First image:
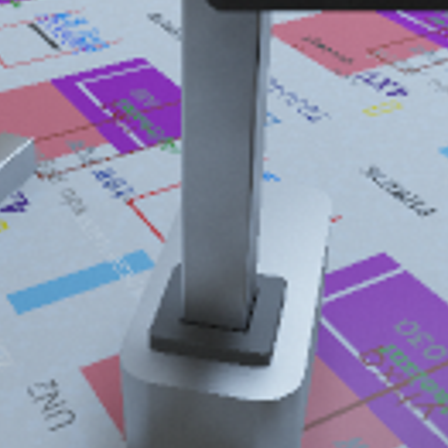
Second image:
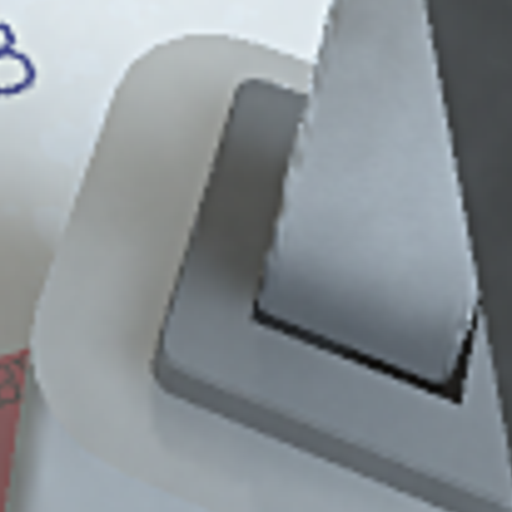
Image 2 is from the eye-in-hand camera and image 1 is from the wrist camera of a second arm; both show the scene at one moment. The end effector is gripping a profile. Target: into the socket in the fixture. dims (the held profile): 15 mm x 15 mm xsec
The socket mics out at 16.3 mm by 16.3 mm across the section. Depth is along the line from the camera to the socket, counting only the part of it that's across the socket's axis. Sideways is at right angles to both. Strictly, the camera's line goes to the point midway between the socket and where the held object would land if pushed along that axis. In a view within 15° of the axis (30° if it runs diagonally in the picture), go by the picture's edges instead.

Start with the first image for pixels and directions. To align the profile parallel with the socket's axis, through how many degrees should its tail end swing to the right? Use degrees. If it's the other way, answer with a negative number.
-1

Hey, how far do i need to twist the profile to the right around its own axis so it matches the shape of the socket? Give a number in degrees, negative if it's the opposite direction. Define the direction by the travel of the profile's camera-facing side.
1
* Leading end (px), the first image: [219, 303]
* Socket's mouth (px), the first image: [219, 305]
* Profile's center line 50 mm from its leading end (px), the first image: [225, 118]
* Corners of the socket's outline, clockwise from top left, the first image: [193, 279], [259, 288], [248, 333], [178, 322]
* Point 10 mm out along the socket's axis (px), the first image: [220, 272]
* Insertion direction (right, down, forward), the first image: [0.02, 0.83, 0.56]
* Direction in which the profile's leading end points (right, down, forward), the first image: [0.01, 0.82, 0.57]
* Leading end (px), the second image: [370, 264]
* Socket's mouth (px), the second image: [374, 272]
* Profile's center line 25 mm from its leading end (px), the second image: [424, 85]
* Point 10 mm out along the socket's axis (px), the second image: [396, 204]
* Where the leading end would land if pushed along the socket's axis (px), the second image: [368, 270]
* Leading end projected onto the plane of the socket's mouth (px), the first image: [219, 306]
